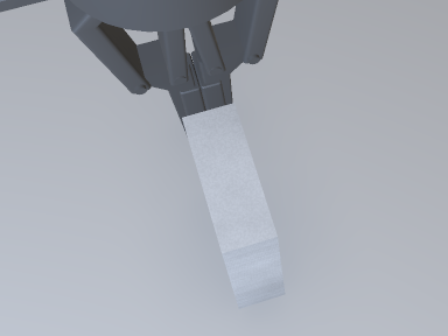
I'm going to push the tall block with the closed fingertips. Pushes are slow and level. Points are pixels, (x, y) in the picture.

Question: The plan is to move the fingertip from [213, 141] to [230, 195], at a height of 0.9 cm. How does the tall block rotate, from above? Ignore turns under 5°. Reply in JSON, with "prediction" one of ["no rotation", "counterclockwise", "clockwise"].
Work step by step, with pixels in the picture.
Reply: In the picture, it goes mostly down.
The center of mass is at [236, 211]. Projected to the push's height, it's at [242, 234].
The push's line passes through the center of mass.
Pushing down, through the center of mass, slides it with almost no turn.
Answer: {"prediction": "no rotation"}
